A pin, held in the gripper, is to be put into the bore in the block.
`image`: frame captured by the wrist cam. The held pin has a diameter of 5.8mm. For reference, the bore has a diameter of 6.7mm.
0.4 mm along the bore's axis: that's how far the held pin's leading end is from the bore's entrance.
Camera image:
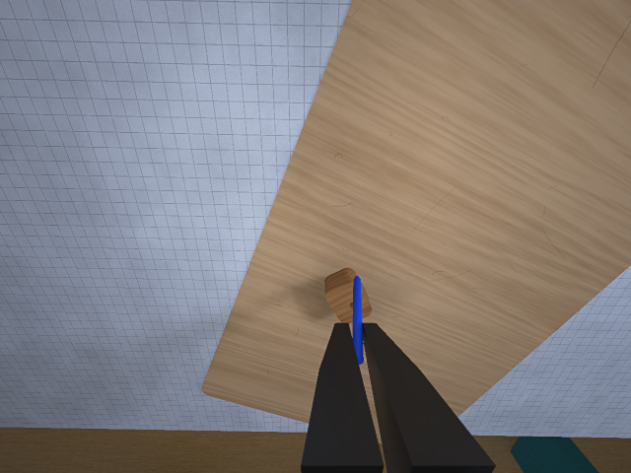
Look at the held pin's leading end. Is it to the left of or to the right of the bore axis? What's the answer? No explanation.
right
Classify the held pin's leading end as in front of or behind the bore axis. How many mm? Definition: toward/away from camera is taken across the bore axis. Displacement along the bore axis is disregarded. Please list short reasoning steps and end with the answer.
Tip at [357, 277], bore at [353, 305]
Gap along the axis ≈ 0.4 mm
Pushed straight in, it lands at [357, 277]
Its miss has a component of 27.0 px toward the viewer
Scale that way ≈ 1.03 px/mm
Offset = 27.0 / 1.03 = 26.2 mm
Answer: in front, 26.2 mm
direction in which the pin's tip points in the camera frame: [0.16, -0.43, 0.89]
